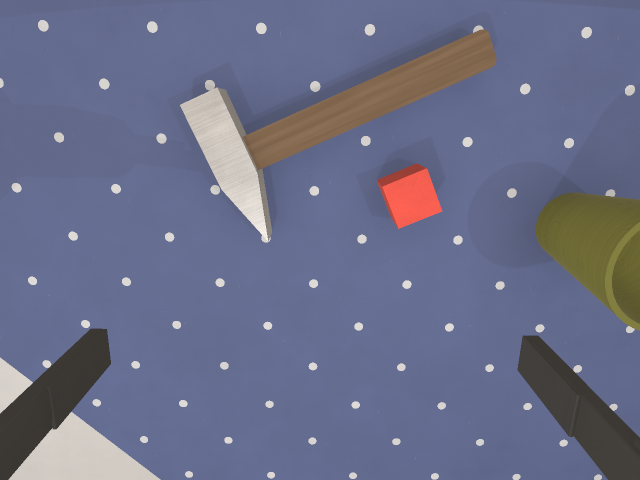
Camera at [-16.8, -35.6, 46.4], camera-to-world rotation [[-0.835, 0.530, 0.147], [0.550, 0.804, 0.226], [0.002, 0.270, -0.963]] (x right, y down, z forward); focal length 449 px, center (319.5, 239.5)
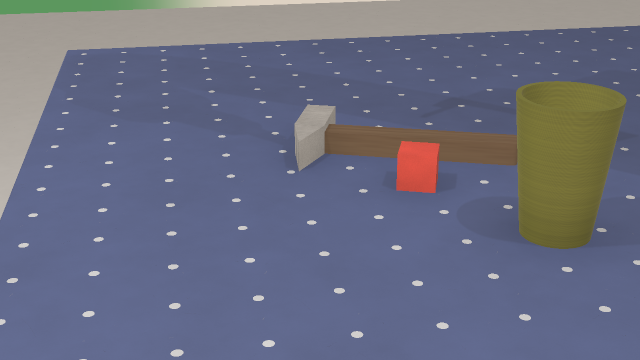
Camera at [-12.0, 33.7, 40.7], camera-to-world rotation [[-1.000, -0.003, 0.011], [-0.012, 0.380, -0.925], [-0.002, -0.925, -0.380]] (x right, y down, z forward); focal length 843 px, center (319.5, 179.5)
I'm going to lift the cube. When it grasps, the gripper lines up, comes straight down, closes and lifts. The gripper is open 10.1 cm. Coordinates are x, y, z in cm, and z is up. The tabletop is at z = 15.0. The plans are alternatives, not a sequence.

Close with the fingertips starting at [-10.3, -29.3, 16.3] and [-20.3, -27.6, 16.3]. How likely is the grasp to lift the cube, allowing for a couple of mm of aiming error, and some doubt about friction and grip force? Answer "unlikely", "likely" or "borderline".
borderline

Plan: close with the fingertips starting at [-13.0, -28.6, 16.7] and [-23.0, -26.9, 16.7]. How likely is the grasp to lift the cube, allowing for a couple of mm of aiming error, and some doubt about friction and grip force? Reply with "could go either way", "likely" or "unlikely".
likely

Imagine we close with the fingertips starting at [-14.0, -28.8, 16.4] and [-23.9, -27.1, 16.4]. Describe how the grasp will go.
It's held firmly, and lifts cleanly.

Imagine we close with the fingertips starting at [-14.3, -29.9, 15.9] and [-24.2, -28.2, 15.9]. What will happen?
It's held firmly, and lifts cleanly.

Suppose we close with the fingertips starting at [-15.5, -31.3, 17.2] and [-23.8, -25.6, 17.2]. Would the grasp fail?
No

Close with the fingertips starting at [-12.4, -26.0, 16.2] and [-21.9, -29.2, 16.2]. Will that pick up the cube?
Yes

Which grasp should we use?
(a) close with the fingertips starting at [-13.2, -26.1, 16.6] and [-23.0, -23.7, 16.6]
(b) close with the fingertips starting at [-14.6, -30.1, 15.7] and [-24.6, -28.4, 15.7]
(b)
